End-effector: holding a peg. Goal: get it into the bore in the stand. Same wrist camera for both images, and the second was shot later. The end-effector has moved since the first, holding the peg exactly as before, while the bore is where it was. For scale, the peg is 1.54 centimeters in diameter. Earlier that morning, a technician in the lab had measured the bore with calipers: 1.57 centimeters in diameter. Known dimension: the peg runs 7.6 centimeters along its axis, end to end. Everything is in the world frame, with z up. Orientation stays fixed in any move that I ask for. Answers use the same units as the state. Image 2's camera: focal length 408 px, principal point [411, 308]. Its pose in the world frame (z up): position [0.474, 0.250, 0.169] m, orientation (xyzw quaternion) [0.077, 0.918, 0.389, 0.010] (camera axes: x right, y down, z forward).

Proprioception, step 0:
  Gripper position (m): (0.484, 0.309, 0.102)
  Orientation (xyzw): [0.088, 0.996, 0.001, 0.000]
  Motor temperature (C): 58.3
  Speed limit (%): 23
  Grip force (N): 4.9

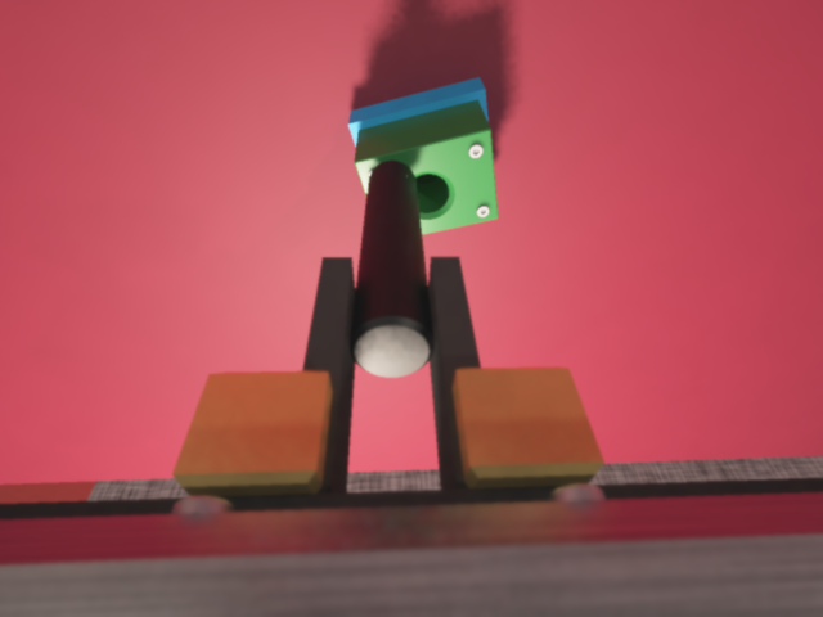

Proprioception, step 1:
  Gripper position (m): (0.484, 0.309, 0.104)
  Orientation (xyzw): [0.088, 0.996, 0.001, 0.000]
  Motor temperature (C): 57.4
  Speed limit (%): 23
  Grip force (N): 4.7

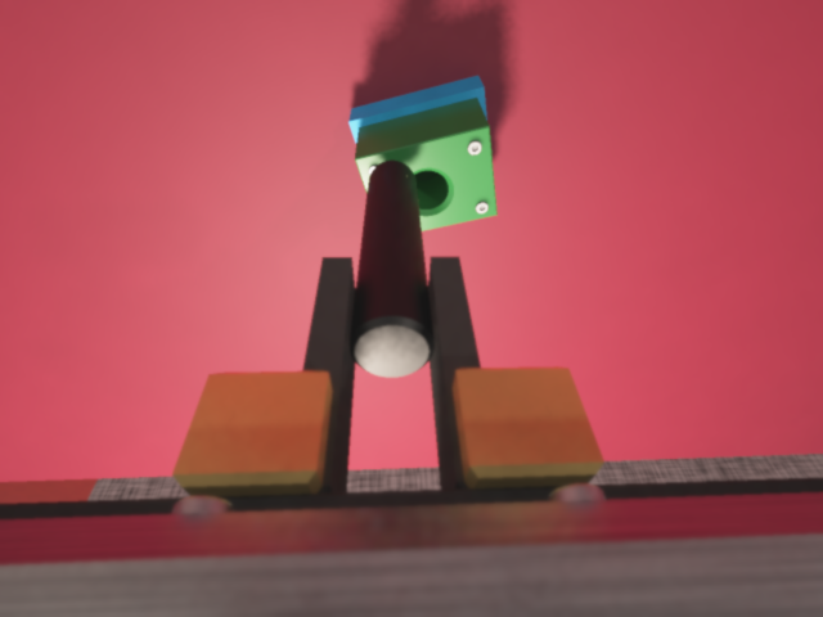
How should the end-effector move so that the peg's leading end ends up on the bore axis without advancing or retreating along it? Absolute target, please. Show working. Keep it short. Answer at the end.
Now at (0.484, 0.309, 0.104)
Move by (-0.011, 0.011, 0.000)
x: 0.484 - 0.011 = 0.473
y: 0.309 + 0.011 = 0.320
z: 0.104 + 0.000 = 0.104
So: (0.473, 0.320, 0.104)
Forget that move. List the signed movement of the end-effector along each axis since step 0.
(0.000, 0.000, 0.002)
